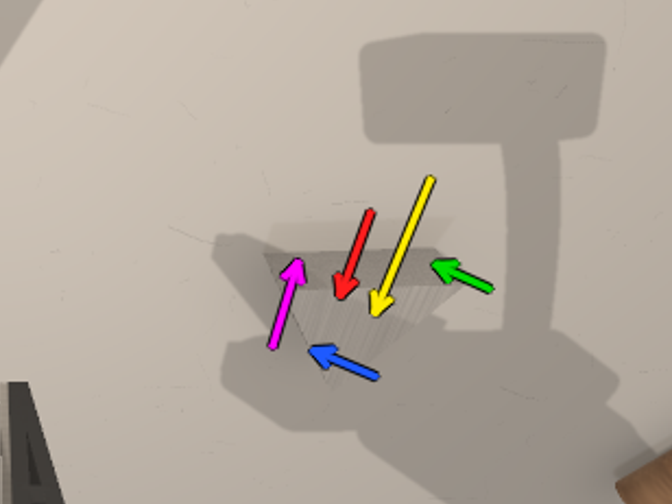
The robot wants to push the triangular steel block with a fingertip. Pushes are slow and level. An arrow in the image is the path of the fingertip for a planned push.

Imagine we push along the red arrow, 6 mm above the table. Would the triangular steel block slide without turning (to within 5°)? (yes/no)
yes
